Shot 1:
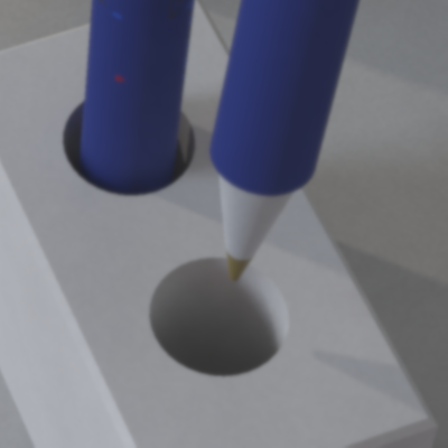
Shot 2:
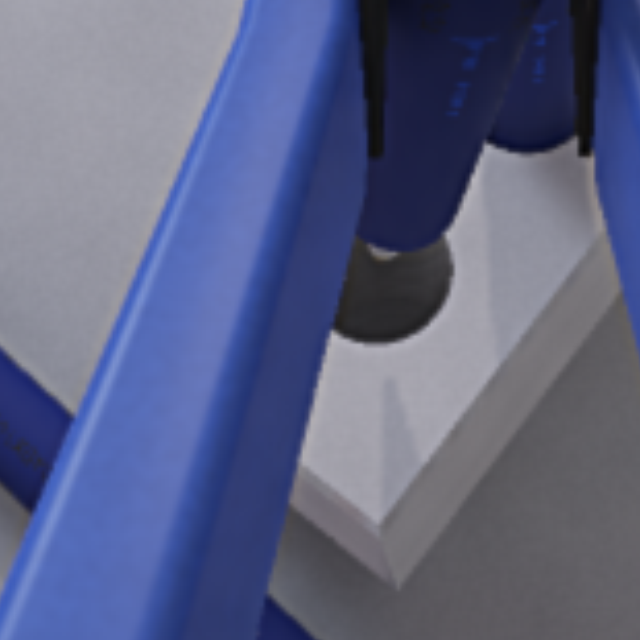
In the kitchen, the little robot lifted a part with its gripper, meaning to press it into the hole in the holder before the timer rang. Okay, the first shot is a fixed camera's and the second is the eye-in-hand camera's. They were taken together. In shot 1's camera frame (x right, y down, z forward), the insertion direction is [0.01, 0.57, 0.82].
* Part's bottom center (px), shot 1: [234, 277]
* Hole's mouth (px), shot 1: [218, 316]
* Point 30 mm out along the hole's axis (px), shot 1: [242, 176]
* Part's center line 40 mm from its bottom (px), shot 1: [289, 42]
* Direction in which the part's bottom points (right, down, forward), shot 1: [-0.05, 0.66, 0.75]
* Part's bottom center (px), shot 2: [380, 256]
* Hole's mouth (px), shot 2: [378, 270]
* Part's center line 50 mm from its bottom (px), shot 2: [431, 88]
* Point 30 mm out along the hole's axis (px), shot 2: [363, 186]
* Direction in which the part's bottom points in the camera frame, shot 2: [-0.15, 0.43, 0.89]
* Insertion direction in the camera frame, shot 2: [-0.02, 0.43, 0.90]
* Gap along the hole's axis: 8.6 mm
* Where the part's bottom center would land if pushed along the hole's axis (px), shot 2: [384, 277]
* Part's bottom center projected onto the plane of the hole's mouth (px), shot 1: [227, 315]

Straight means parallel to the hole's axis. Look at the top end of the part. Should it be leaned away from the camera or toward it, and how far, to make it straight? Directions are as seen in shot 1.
Toward the camera, 7 degrees

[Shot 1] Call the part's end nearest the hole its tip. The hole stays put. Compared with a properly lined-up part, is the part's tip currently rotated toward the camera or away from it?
The tip is rotated 7° toward the camera.

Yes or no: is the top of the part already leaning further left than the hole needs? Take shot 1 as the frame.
no

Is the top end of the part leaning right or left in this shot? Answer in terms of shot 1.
Right.

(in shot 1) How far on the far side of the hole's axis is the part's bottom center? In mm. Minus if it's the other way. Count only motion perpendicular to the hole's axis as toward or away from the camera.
0.4

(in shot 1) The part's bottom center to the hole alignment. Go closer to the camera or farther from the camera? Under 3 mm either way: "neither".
neither

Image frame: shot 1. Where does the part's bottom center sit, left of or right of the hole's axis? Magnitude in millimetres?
Right, 1.0 mm
